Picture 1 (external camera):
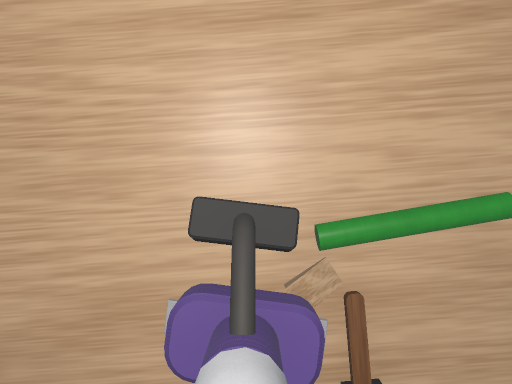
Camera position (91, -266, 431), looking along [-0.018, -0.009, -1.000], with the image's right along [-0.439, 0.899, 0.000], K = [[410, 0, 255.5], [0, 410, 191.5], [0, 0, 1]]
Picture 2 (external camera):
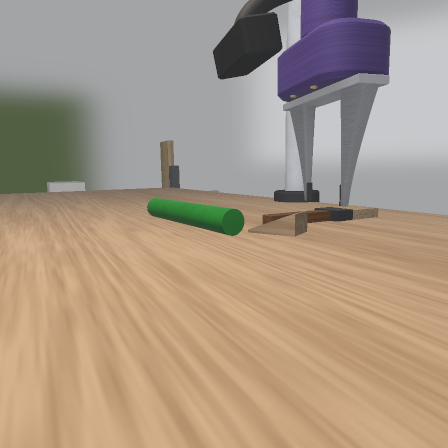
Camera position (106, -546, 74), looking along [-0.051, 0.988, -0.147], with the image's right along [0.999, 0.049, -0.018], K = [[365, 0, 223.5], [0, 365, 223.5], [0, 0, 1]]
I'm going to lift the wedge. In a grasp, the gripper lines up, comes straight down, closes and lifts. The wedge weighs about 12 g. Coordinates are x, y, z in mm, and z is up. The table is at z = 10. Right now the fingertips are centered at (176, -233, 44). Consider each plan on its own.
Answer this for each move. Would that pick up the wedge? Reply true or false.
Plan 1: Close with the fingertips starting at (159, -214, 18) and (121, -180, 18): false
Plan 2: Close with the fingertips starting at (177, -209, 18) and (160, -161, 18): false
